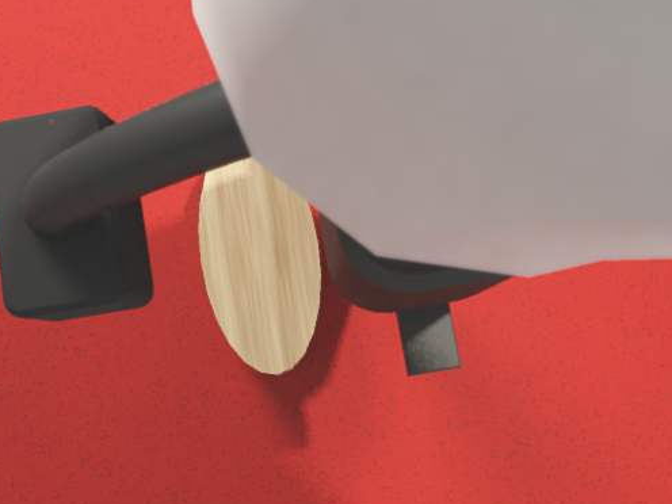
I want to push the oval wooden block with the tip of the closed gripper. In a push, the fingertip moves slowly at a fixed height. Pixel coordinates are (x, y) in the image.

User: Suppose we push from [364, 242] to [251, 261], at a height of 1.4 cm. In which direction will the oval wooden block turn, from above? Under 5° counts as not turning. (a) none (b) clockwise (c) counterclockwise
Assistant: a
